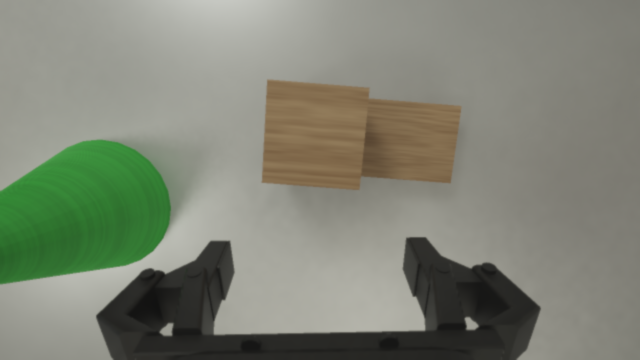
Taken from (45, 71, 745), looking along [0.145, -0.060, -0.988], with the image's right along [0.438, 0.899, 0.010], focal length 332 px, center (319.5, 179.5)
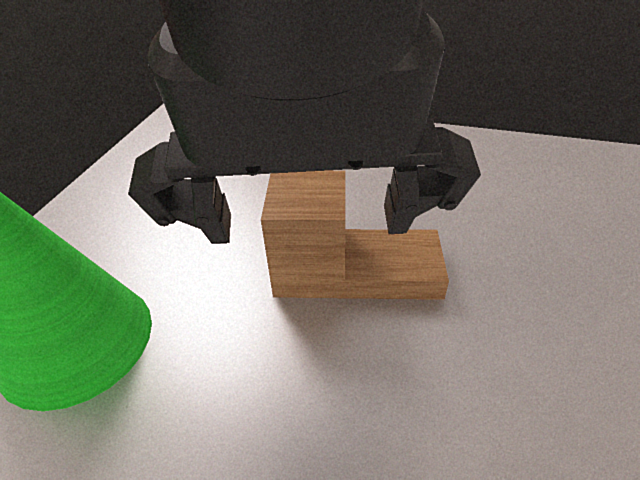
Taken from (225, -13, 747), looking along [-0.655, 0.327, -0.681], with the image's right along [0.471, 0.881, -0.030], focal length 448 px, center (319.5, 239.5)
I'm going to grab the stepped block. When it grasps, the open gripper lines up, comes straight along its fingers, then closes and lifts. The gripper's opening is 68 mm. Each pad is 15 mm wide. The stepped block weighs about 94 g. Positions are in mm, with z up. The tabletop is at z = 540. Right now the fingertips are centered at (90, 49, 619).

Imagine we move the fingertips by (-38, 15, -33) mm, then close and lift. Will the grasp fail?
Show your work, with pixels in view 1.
Open fingertips: (240, 147) and (383, 145)
Their height above the table: 46 mm
Way in: clear.
The fingers overlap it by 18 mm from their tips.
Width at the pads: 44 mm
Once gripped, the pads press on it about 5° from head-on.
Weight: about 94 g
Center of mass: (339, 136)
The pads can hold that.
Answer: No.
